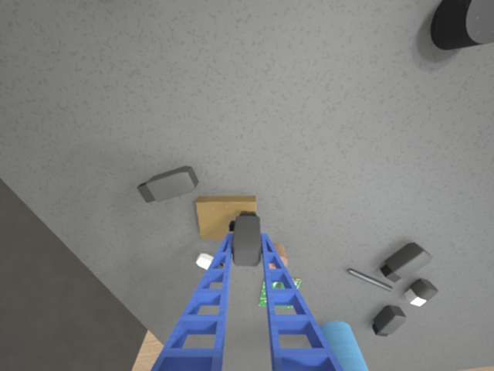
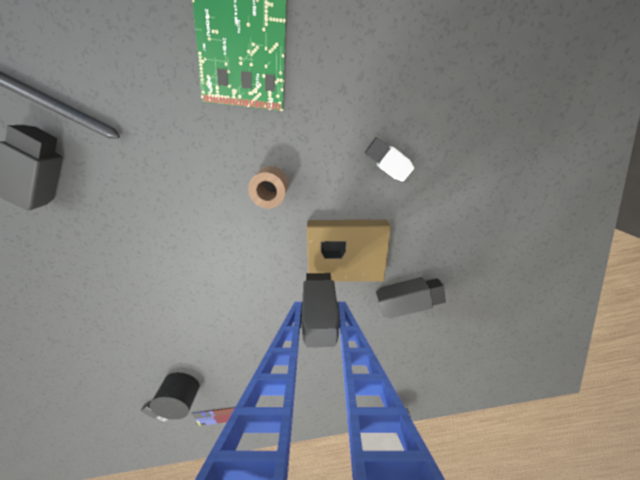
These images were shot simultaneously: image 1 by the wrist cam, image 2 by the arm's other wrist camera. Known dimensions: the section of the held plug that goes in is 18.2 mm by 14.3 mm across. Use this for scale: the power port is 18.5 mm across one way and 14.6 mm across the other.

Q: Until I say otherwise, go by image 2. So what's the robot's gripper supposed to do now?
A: Swing the held plug's back end 2° to the near side, pivoting on its tip. Shift the held plug 12 mm right and 19 mm to the near side. Then push it straight in.
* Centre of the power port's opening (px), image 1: [237, 226]
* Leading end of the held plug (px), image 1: [248, 217]
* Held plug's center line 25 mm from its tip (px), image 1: [247, 233]
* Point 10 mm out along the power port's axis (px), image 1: [237, 232]
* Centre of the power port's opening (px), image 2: [333, 250]
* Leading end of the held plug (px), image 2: [318, 280]
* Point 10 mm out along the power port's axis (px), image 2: [333, 256]
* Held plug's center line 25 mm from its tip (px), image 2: [319, 303]
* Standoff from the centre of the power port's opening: 11 mm
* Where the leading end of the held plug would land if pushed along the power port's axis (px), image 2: [318, 271]
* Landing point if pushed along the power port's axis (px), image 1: [248, 210]
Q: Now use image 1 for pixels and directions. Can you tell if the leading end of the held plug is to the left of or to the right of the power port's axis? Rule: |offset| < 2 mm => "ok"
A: Right
